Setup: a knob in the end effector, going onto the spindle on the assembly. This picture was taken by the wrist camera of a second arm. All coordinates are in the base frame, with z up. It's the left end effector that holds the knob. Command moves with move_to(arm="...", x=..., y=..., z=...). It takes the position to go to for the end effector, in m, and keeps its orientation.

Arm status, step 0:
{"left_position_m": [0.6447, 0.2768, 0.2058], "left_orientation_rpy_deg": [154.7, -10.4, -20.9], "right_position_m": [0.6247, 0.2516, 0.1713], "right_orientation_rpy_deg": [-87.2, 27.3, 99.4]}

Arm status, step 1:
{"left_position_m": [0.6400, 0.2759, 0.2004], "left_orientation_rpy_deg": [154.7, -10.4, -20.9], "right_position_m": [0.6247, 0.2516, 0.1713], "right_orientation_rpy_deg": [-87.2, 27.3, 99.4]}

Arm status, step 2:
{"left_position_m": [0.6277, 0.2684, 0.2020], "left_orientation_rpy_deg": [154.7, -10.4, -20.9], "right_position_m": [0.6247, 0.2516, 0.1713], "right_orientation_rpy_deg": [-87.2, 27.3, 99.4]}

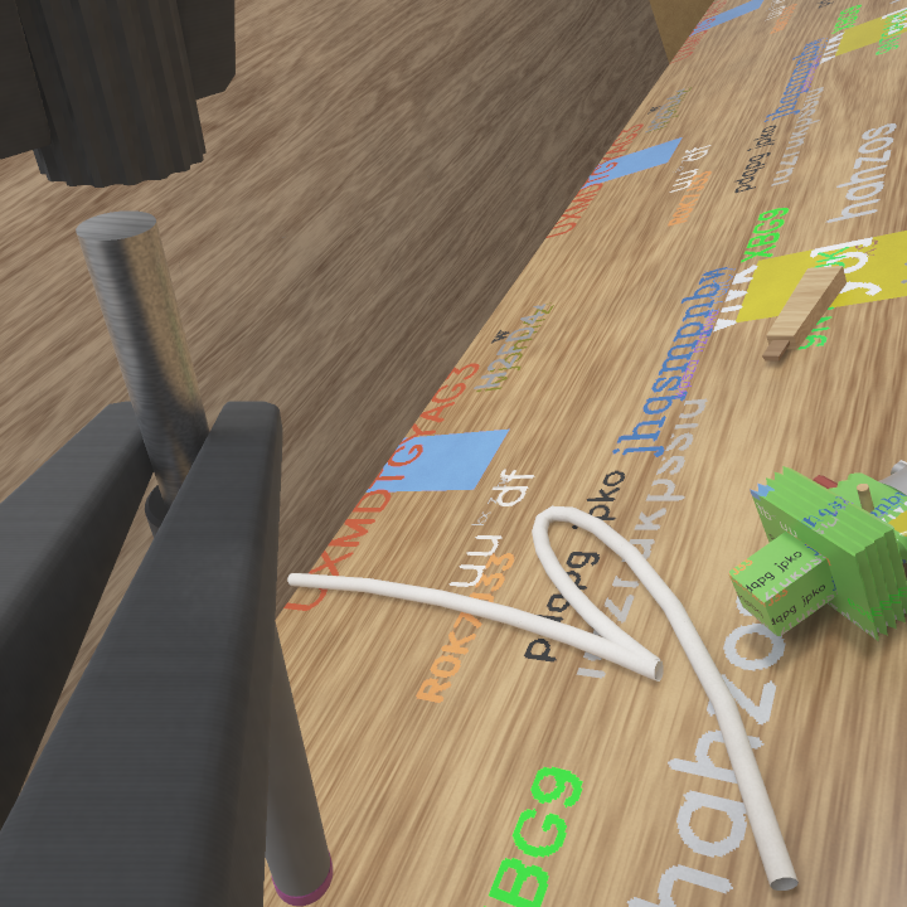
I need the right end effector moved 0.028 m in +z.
move_to(arm="right", x=0.6247, y=0.2516, z=0.1993)
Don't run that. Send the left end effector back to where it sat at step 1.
move_to(arm="left", x=0.6400, y=0.2759, z=0.2004)
